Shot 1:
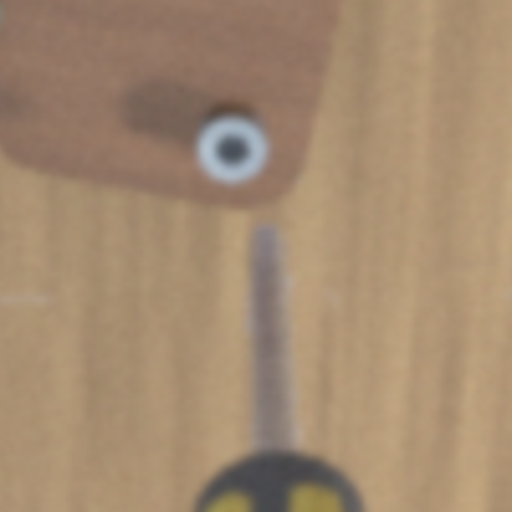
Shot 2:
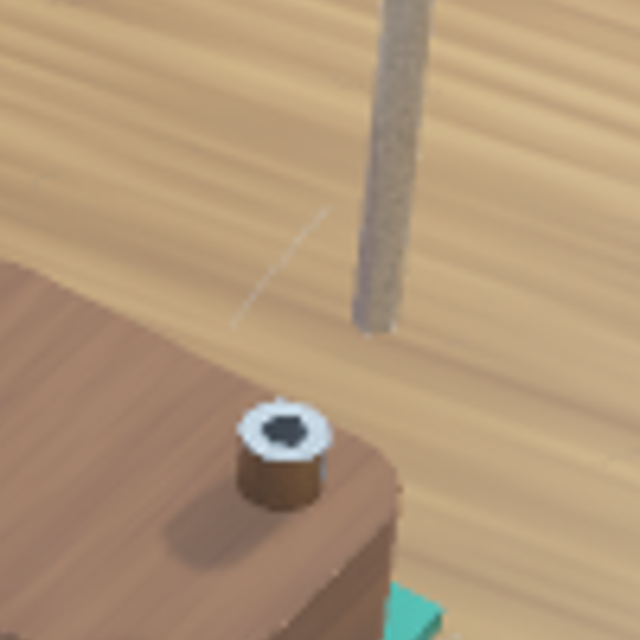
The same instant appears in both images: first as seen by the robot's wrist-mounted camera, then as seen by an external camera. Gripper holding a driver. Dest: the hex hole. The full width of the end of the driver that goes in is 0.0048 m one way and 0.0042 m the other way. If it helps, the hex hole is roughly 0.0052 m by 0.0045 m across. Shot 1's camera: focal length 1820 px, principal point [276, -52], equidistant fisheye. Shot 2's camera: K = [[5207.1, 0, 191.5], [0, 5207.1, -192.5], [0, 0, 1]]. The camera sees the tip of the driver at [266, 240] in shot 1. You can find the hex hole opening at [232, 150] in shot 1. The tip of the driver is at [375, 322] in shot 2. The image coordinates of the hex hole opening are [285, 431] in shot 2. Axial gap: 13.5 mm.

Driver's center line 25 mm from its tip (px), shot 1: [270, 332]
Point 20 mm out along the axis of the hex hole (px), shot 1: [230, 214]
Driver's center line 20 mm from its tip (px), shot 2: [392, 160]
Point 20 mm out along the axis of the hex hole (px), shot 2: [300, 276]
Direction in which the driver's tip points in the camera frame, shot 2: [-0.06, 0.83, 0.56]
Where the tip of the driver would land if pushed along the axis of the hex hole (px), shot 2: [363, 425]
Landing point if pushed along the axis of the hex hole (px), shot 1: [266, 195]
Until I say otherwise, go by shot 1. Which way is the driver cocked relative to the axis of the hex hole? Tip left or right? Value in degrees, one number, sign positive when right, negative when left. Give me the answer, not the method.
-1
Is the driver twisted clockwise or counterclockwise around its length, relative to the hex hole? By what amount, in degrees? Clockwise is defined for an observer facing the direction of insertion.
Unclear from this view: somewhere between 1 degree counterclockwise and 34 degrees counterclockwise. A closer look or another angle would help.
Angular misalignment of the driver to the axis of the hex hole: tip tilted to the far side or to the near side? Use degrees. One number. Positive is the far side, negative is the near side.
1
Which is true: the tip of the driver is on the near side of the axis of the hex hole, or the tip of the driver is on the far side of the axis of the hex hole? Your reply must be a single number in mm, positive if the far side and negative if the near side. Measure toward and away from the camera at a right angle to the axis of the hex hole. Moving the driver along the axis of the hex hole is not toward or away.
6.6
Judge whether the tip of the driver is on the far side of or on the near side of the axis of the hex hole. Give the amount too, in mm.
6.6 mm to the far side
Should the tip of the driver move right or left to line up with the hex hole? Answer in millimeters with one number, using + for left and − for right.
4.6
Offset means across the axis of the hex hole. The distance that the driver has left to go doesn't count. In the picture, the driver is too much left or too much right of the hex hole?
Too much right
